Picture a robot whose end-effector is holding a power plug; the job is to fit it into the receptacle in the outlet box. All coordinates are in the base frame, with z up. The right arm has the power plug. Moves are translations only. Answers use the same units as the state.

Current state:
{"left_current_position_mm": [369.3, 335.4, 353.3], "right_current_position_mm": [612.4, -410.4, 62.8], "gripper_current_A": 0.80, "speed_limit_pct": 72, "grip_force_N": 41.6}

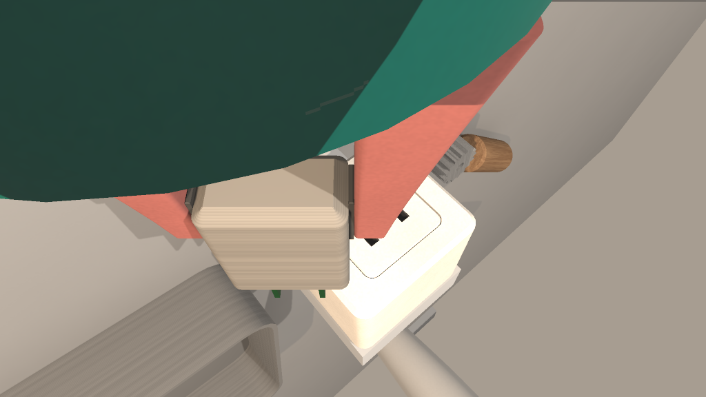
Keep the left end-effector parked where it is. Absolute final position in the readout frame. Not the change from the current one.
[369.3, 335.4, 353.3]
